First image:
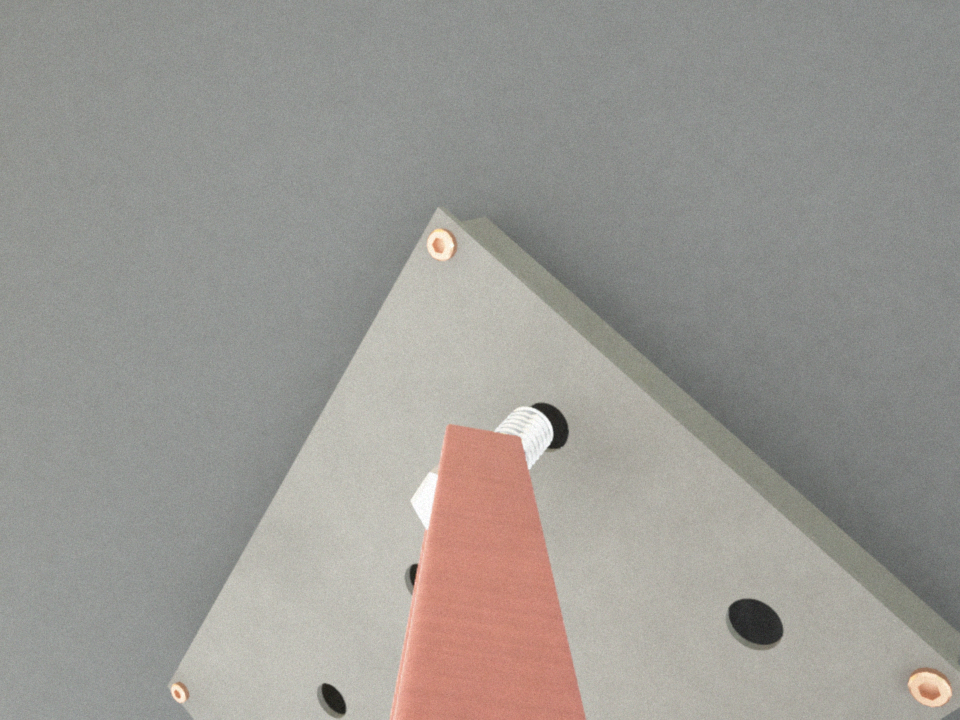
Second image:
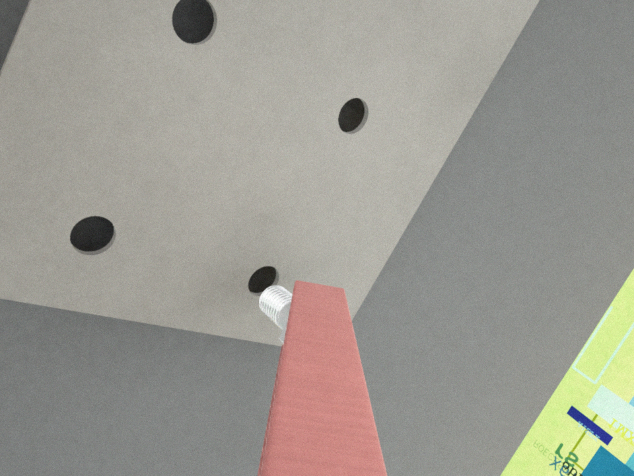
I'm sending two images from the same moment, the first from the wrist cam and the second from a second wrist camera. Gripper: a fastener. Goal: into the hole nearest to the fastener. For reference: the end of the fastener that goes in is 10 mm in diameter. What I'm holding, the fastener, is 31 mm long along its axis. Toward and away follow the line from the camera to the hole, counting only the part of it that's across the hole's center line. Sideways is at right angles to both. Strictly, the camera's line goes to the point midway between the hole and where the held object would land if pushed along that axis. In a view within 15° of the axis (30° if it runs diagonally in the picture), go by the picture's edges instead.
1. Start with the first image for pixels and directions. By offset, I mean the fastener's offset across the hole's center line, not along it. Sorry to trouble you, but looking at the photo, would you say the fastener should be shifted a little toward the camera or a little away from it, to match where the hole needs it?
away
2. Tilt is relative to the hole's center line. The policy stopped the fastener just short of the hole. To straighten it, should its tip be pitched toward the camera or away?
Its tip should be pitched away from the camera.
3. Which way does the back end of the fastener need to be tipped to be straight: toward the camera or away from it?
The back end needs to be tipped toward the camera.
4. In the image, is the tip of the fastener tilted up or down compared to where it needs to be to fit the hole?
up
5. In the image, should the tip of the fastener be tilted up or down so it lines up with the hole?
down
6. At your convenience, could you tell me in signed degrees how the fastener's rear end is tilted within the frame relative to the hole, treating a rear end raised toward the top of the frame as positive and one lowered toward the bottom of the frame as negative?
-10°
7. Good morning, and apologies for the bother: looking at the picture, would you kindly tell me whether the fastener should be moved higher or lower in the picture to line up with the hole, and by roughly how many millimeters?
Lower, by 2 mm
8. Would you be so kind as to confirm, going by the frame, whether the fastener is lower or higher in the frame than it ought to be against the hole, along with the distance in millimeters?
Higher, 2 mm
